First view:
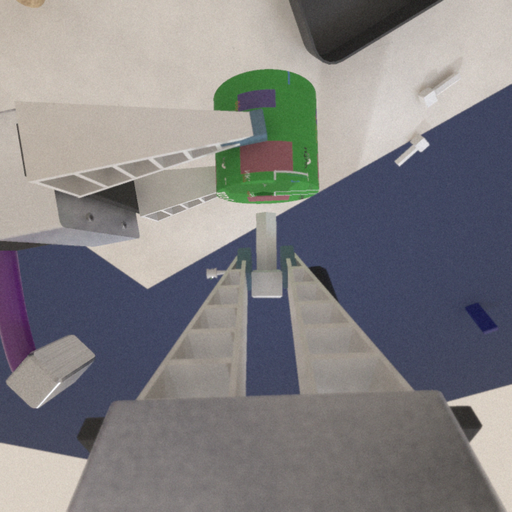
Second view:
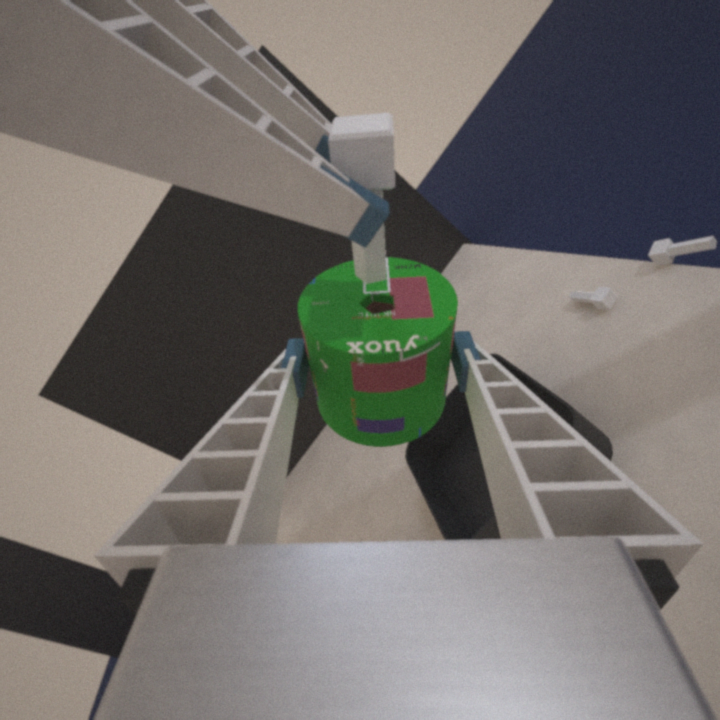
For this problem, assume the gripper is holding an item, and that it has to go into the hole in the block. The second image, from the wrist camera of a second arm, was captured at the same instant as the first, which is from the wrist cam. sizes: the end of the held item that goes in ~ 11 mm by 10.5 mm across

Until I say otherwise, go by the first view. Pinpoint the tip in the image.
(266, 213)

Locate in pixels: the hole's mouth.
(263, 194)

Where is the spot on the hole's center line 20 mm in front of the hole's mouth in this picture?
(264, 229)

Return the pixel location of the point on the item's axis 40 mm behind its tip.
(266, 285)

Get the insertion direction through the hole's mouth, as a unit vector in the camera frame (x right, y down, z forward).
[-0.03, -1.00, 0.01]

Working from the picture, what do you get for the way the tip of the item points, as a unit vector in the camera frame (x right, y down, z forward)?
[-0.01, -1.00, 0.03]

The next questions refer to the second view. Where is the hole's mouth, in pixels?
(378, 302)

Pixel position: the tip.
(372, 274)

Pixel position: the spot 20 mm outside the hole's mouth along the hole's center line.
(376, 252)

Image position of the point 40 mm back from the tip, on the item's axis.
(363, 148)

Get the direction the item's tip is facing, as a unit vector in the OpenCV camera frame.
[0.08, 0.69, 0.72]

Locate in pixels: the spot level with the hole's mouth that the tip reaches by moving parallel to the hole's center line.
(373, 300)

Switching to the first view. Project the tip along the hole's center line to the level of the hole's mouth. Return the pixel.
(265, 193)

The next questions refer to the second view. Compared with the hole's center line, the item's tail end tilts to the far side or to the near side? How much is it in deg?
Near side, 1°

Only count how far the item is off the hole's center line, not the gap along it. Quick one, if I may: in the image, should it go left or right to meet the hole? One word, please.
right

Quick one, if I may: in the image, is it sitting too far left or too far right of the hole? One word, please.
left

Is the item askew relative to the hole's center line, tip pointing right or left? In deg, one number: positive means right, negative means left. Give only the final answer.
1

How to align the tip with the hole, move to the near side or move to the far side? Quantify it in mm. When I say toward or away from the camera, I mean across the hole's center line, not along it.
Near side, 1.0 mm

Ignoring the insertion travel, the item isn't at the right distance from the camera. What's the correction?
Bring it closer to the camera.
